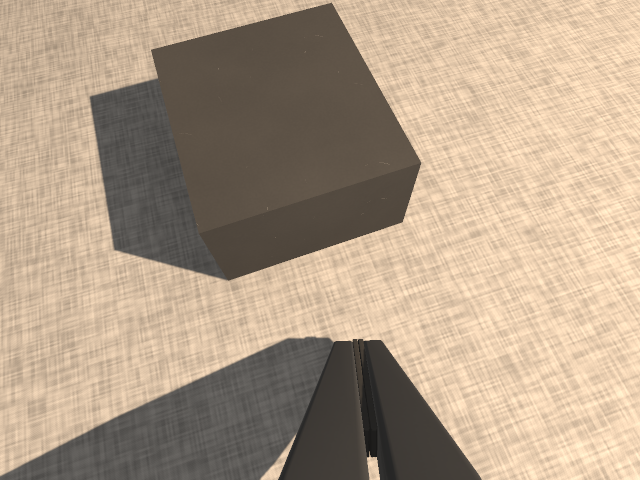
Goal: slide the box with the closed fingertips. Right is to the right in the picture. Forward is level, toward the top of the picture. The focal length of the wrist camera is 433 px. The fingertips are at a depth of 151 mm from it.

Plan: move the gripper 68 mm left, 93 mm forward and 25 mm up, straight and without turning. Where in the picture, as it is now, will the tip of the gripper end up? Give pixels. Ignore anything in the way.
(177, 97)

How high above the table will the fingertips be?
38 mm

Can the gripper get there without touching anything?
No.
